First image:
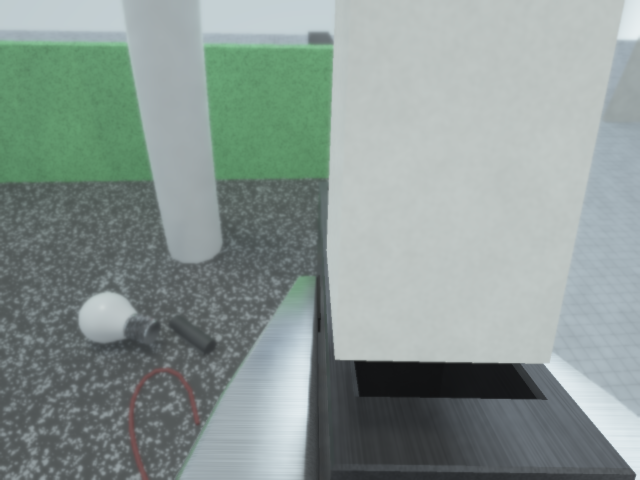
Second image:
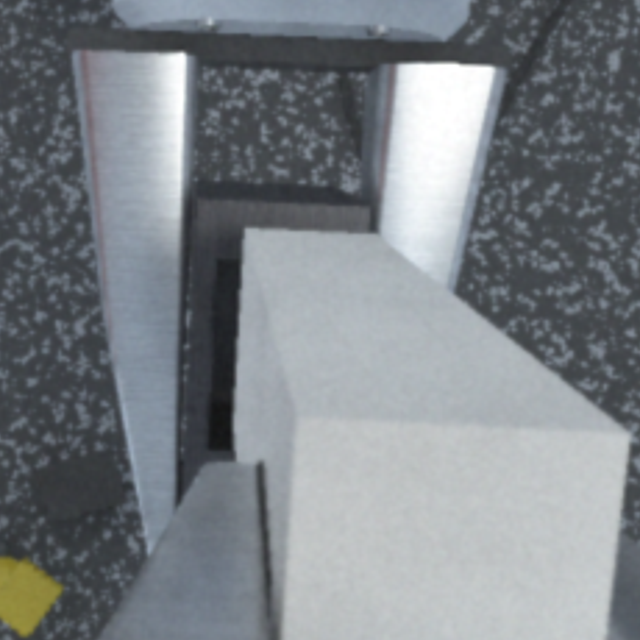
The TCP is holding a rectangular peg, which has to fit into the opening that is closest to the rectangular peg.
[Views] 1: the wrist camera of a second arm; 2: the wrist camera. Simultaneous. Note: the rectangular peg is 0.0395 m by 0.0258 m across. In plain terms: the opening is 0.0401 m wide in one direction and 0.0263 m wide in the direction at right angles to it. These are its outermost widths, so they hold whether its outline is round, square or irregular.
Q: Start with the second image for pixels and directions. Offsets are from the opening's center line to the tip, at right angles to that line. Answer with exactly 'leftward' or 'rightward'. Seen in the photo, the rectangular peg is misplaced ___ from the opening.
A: rightward

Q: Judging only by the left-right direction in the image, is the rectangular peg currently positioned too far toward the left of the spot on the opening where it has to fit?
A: No

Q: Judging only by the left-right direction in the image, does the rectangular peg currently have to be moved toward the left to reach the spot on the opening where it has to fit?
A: Yes

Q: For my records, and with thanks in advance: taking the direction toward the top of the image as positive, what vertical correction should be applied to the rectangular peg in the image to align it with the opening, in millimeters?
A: -8.2 mm

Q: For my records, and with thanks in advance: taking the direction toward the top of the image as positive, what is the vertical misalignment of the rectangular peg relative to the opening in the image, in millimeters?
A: +8.2 mm

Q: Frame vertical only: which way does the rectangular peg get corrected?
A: Toward the bottom
